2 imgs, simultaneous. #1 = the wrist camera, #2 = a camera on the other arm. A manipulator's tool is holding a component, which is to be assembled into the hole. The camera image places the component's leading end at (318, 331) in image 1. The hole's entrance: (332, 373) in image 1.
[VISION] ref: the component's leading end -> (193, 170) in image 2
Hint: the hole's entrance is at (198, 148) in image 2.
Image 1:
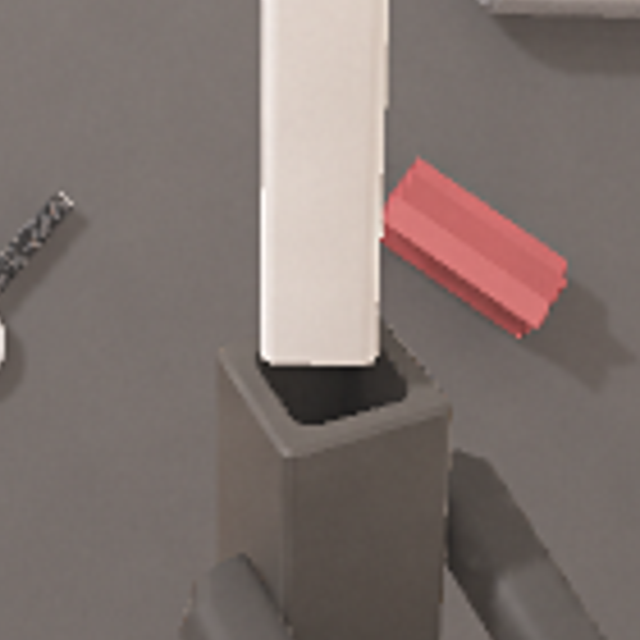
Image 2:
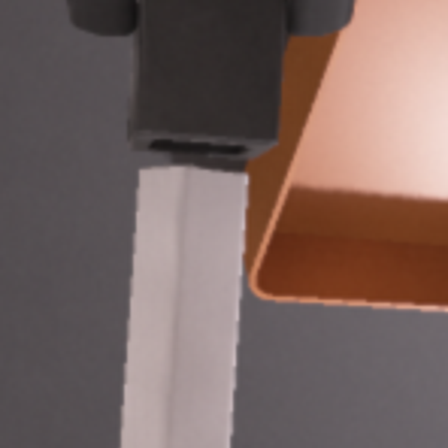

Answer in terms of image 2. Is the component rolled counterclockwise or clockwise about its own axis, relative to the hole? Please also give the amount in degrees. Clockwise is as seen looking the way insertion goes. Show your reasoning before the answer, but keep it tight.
Across its tip, its midline runs from (157, 165) to (228, 175)
Matched to the hole, that would run from (151, 167) to (235, 173)
So it's rolled about 26° clockwise
Final answer: clockwise, 26 degrees
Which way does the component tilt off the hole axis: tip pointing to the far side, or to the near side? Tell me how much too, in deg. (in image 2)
0 degrees
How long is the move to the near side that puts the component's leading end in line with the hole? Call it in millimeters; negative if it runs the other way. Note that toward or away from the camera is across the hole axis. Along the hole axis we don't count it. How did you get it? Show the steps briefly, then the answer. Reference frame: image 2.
Image 2: tip at (193, 170), hole at (198, 148)
Image 1: tip at (318, 331), hole at (332, 373)
Let g be the gap along the axis, d the offset away from image 2's camera, and s the offset to the right in image 2
s ≈ -0.3 mm
In image 2 it looks 2.1 mm out along the axis: 0.99 g + 0.12 d = 2.1
In image 1 it looks -1.0 mm across the axis (right is positive): -0.54 d - 0.84 s = -1.0
Solving: g = 1.8 mm, d = 2.3 mm
Final answer: 2.3
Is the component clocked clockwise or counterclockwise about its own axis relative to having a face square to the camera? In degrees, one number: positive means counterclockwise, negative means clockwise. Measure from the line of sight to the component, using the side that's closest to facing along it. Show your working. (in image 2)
Across its tip, its midline runs from (157, 165) to (228, 175)
Square to the camera, that would run from (151, 167) to (236, 173)
So it's rolled about 32° clockwise
Final answer: -32
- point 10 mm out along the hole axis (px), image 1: (335, 245)
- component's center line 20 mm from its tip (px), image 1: (324, 68)
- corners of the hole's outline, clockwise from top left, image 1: (249, 353), (360, 323), (417, 394), (300, 428)
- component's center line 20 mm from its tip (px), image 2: (178, 387)
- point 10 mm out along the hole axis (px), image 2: (191, 258)
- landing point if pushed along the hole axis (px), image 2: (194, 151)
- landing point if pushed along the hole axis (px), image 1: (318, 353)
